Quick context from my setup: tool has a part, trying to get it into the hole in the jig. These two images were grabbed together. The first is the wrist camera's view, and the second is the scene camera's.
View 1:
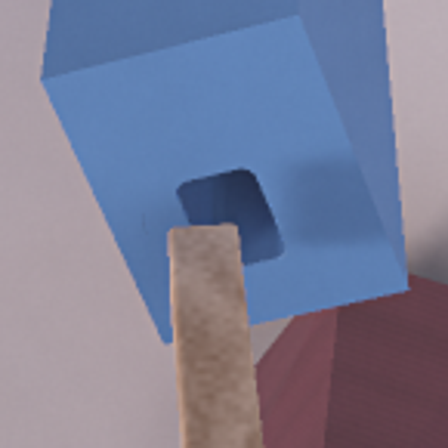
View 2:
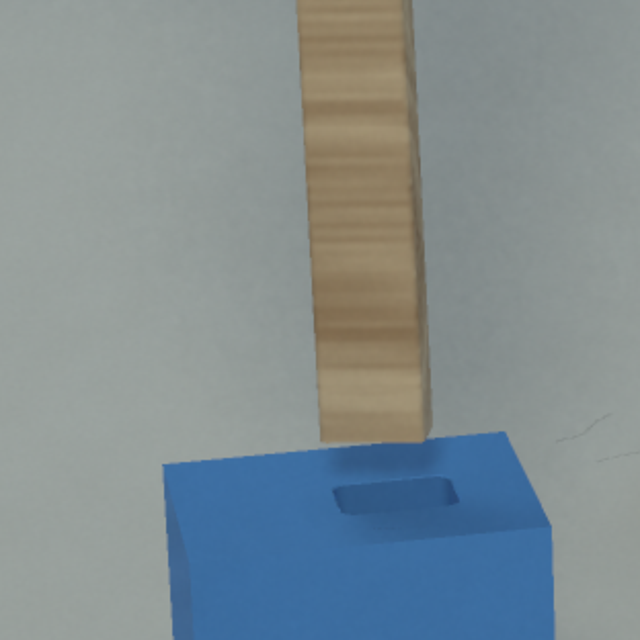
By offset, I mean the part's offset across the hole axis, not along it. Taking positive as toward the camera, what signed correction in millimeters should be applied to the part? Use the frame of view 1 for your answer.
-0.8 mm

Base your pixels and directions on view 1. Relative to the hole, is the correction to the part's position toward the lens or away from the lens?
Away from the lens

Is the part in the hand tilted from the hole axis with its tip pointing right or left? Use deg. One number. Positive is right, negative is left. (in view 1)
-5

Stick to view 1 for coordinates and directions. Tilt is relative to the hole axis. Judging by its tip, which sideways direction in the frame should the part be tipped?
Right

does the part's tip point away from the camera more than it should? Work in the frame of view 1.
yes

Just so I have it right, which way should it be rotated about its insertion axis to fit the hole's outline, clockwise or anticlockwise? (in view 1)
Anticlockwise

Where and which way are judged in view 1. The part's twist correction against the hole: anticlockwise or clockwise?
The twist correction is anticlockwise.

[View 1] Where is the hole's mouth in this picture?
(232, 221)

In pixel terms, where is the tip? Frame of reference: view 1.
(204, 268)

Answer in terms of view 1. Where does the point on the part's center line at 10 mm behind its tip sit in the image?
(214, 382)

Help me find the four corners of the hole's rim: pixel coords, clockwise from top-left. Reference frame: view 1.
(173, 185), (251, 167), (289, 256), (213, 274)

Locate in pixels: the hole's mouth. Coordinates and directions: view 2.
(396, 494)

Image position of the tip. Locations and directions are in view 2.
(376, 433)

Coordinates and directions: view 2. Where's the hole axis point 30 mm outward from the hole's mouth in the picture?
(379, 94)

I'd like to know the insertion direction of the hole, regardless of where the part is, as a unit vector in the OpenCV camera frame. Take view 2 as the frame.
[0.03, 0.95, 0.31]

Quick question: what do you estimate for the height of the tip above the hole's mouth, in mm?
5.4 mm

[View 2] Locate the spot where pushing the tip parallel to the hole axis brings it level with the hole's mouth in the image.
(380, 504)

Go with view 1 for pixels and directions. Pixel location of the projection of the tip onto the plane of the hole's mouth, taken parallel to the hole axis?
(205, 211)
